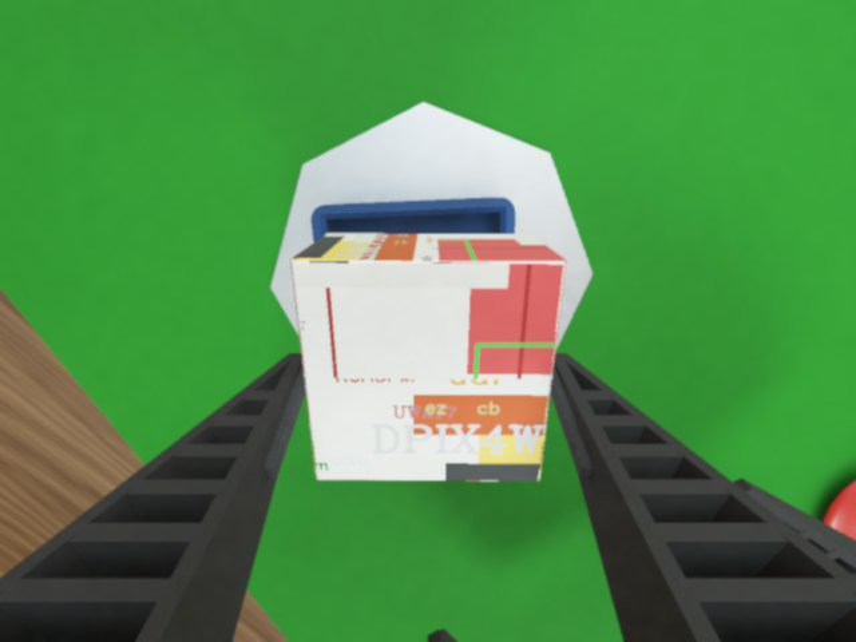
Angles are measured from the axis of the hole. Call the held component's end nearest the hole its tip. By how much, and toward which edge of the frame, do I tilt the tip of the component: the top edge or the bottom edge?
4° toward the bottom edge
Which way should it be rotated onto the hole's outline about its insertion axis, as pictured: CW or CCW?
CCW
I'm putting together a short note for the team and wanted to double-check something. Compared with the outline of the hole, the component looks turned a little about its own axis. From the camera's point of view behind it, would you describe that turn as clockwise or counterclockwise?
Clockwise
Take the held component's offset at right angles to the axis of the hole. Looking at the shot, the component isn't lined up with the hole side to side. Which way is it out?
Right
